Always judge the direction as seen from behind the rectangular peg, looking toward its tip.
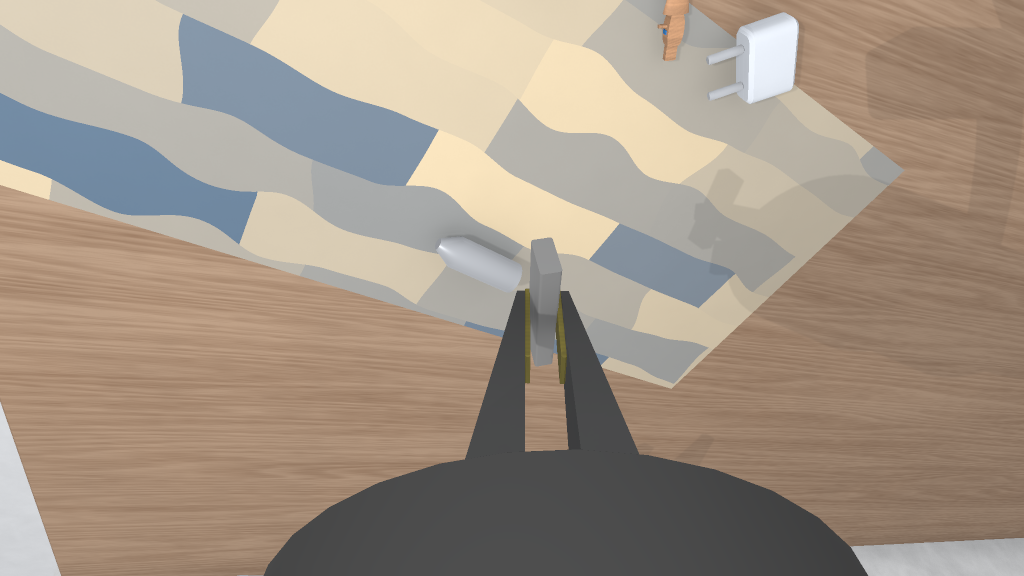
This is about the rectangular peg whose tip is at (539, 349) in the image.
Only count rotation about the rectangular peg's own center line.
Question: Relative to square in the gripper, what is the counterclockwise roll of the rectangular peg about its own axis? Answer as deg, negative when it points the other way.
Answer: 12
